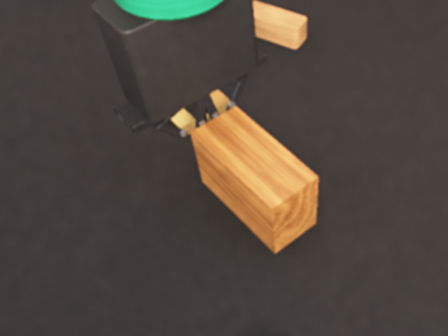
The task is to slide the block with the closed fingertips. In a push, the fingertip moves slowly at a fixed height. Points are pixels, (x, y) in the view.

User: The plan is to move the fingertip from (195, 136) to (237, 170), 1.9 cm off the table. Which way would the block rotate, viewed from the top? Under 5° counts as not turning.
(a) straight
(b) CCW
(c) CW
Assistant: a
